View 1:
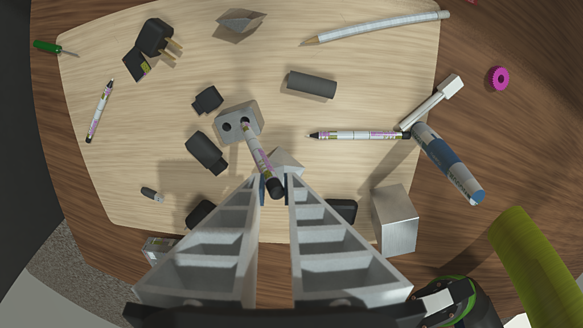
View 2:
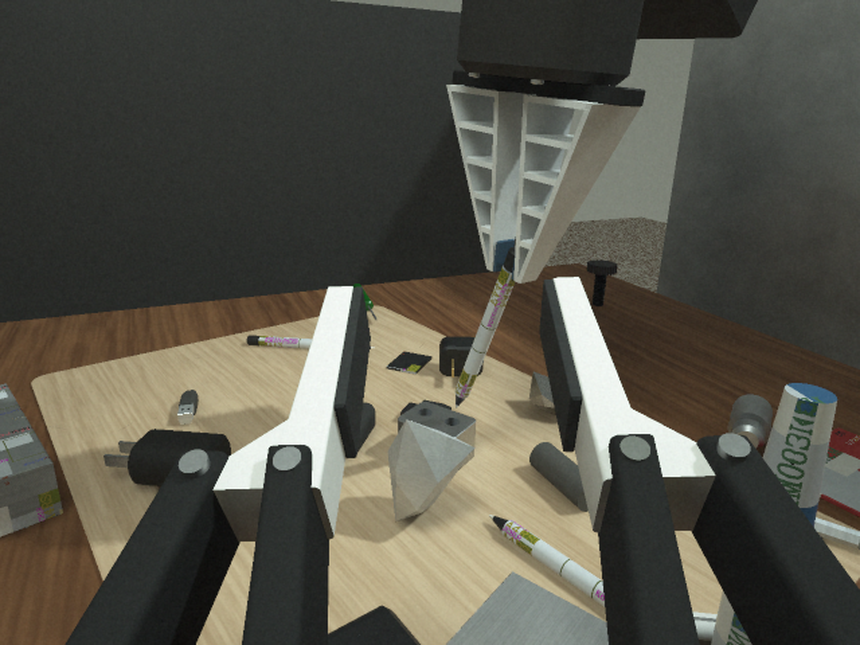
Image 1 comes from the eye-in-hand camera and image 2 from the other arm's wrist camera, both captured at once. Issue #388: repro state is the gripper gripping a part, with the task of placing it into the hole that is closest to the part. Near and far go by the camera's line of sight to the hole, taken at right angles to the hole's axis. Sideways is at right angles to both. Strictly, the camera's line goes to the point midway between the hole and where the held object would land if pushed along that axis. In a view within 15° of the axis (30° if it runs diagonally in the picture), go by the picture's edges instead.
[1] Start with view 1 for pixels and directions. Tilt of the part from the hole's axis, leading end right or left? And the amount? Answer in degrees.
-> left, 19°
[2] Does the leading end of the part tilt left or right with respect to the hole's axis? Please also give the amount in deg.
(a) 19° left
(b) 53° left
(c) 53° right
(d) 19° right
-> a
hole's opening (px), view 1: x=244, y=121
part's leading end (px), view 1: x=242, y=121
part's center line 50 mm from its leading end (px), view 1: x=254, y=147
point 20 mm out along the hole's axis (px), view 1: x=239, y=130
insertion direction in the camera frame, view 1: [0.05, -0.50, 0.87]
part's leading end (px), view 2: x=456, y=407
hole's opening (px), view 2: x=452, y=421
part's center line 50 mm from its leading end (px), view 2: x=483, y=339
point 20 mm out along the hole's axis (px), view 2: x=453, y=388
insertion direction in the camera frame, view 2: [-0.02, 0.95, 0.32]
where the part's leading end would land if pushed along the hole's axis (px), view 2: x=455, y=420
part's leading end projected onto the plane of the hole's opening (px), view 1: x=244, y=118
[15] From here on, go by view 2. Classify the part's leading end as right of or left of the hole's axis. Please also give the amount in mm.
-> right, 2.0 mm
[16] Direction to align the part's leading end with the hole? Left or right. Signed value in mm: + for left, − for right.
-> 2.0
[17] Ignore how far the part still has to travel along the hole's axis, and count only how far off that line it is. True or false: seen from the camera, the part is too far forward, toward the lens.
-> False
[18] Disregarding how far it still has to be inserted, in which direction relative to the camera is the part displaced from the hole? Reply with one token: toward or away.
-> away
